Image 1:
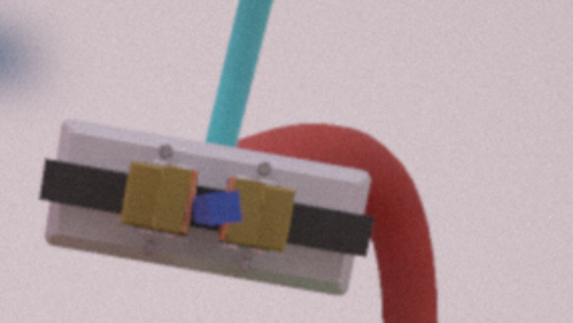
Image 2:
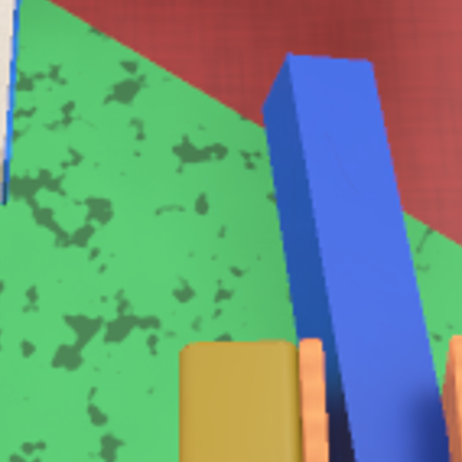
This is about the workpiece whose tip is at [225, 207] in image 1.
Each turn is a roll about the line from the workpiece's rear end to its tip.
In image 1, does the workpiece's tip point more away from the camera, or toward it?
toward
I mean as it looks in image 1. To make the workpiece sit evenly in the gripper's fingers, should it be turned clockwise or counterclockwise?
clockwise
